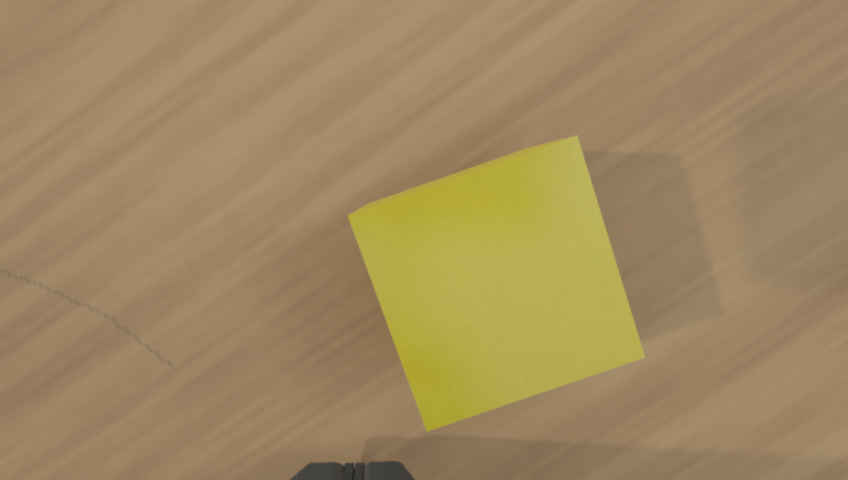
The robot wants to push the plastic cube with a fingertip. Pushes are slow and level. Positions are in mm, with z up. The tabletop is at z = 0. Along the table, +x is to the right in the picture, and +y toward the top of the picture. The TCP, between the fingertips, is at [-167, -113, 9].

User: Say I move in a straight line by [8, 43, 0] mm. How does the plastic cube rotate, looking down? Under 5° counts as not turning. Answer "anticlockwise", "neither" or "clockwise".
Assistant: clockwise
